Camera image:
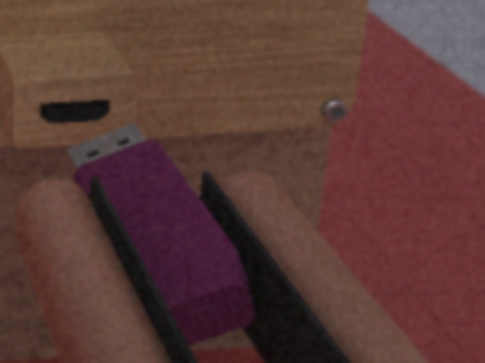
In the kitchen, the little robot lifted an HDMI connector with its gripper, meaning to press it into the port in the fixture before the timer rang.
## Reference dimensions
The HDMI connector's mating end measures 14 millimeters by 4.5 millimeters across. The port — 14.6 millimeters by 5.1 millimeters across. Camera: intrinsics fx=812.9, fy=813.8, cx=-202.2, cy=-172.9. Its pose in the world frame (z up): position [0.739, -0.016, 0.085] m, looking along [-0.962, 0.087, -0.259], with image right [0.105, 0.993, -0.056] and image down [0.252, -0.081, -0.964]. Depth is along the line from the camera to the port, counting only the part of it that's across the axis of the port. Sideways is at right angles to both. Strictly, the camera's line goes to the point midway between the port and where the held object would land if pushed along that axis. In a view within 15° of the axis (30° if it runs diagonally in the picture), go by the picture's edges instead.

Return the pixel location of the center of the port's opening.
(74, 111)
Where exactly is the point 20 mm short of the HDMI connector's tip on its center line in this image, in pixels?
(146, 214)
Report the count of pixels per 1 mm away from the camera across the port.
4.2
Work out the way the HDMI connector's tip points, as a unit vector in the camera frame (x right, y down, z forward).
[0.00, -0.22, 0.97]
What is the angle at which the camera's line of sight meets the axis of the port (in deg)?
38 degrees
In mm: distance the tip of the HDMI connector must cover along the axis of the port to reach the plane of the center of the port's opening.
9 mm
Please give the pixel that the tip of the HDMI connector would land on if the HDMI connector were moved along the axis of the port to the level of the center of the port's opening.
(88, 117)
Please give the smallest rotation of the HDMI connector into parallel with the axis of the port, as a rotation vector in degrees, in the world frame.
[0, 2, 1]
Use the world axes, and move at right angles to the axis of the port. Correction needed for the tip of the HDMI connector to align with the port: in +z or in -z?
+z
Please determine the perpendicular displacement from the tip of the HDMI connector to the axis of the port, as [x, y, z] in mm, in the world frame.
[-0.3, -2.9, 1.6]
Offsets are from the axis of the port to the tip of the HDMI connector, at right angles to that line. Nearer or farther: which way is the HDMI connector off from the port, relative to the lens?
Farther
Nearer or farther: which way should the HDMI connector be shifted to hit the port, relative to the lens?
Nearer
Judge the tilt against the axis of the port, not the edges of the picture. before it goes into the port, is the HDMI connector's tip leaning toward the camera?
no
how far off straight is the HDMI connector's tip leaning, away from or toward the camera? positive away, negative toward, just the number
+2°
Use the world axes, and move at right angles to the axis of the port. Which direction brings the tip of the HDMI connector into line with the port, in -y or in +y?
-y
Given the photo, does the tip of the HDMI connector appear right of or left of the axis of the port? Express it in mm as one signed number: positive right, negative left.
2
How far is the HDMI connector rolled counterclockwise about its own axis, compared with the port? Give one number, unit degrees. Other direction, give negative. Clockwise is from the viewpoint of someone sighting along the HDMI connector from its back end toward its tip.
21
